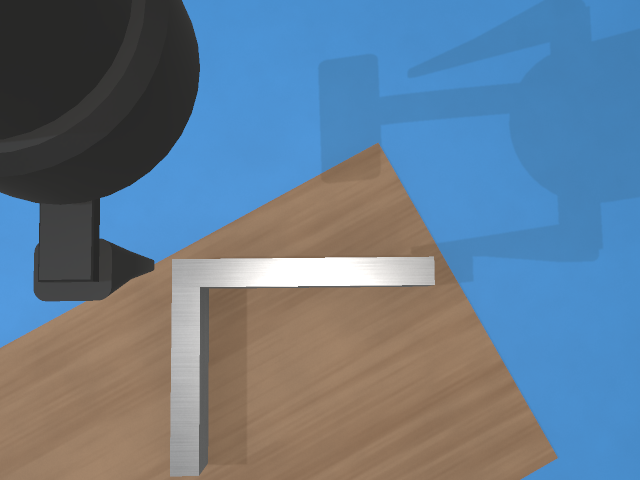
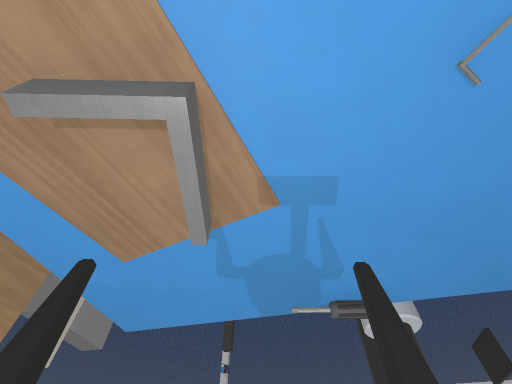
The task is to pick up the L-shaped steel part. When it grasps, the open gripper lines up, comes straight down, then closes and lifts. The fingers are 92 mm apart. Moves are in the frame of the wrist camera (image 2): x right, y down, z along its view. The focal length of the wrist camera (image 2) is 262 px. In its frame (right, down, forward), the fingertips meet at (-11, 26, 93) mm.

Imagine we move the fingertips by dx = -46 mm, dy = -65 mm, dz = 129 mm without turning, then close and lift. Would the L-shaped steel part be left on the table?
No

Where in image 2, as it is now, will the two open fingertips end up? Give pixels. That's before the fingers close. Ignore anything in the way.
(133, 145) and (242, 146)

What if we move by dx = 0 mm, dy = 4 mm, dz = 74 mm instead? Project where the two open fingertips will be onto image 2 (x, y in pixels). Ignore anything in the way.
(166, 237) and (310, 239)

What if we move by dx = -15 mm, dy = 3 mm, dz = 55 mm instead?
(127, 241) and (290, 243)

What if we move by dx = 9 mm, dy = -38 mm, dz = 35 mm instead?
(158, 164) and (346, 166)
